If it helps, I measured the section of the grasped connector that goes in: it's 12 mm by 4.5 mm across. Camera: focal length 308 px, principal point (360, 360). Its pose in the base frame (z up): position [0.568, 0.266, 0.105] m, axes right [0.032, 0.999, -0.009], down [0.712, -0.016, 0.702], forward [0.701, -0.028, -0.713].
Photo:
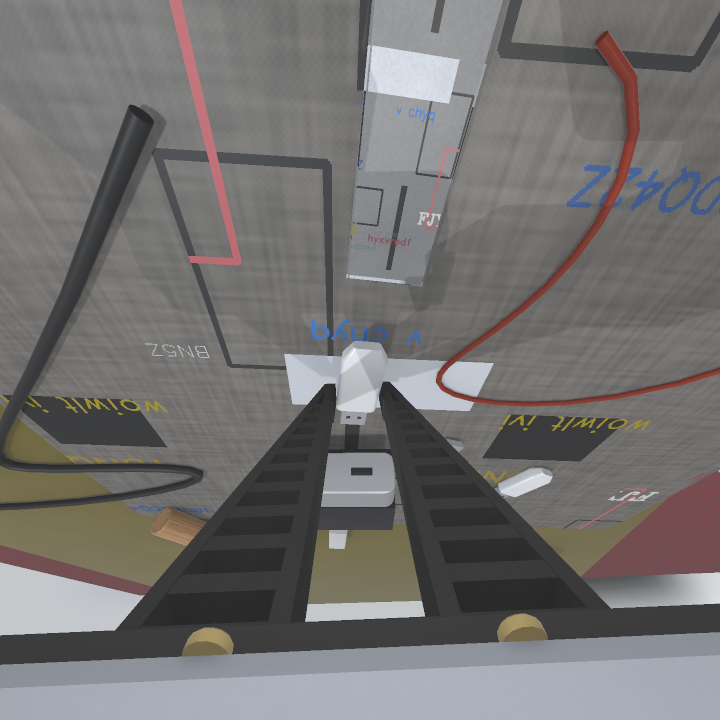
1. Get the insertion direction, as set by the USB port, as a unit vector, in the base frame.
[1.00, 0.00, 0.00]
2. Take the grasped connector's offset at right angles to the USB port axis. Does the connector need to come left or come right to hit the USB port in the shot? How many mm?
Right, 3.0 mm
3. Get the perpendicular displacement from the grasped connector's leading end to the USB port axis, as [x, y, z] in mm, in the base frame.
[0.0, 3.6, 7.2]
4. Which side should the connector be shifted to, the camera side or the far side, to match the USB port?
The camera side, 7.5 mm.
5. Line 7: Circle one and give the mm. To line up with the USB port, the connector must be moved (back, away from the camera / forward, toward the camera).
Forward, toward the camera, 7.5 mm
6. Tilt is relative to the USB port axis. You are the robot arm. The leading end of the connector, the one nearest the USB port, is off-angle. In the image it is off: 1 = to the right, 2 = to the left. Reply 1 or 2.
2
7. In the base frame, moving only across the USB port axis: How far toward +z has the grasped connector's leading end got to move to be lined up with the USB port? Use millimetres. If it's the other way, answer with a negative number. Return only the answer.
7.2
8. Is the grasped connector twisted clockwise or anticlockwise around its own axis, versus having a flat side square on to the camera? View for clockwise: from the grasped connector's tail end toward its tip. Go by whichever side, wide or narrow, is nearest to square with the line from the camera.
Anticlockwise
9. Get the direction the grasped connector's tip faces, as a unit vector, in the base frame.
[0.98, -0.17, 0.05]
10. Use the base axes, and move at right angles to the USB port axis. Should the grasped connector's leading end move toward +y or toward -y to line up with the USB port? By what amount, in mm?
+y, 3.6 mm
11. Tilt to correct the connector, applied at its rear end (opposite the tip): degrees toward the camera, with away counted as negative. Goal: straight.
2°
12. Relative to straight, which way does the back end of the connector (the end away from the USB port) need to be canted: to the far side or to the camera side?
Camera side
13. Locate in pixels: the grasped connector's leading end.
(352, 421)
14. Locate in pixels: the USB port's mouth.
(361, 471)
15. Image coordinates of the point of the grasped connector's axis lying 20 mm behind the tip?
(357, 393)
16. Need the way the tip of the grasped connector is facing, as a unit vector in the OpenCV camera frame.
[-0.14, 0.74, 0.66]
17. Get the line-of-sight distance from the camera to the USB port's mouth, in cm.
18.6 cm
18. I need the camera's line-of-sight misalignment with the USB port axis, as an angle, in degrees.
26°
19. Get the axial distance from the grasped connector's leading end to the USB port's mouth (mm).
39.4 mm
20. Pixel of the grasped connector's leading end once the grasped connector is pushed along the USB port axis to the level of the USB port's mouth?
(355, 459)
